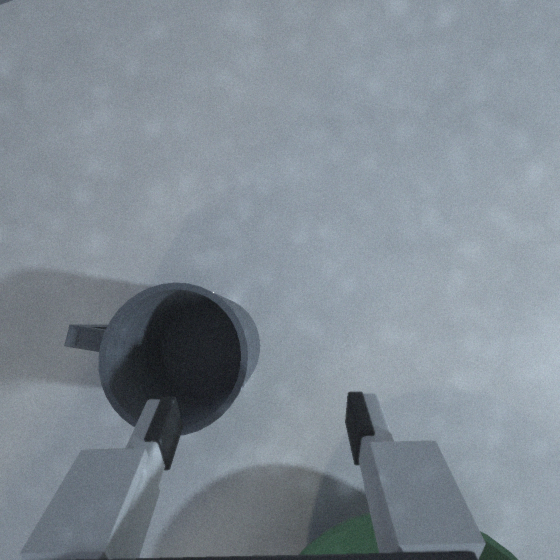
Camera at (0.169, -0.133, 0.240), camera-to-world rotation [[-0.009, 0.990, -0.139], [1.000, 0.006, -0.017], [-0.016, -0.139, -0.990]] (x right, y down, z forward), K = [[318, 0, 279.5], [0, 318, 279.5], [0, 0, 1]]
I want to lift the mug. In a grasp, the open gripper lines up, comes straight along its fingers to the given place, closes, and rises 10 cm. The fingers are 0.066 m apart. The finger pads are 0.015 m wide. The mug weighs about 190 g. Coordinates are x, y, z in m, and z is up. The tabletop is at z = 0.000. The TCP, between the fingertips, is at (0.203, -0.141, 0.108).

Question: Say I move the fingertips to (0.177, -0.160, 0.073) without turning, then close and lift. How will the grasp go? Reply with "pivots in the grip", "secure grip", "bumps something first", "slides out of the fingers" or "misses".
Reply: secure grip
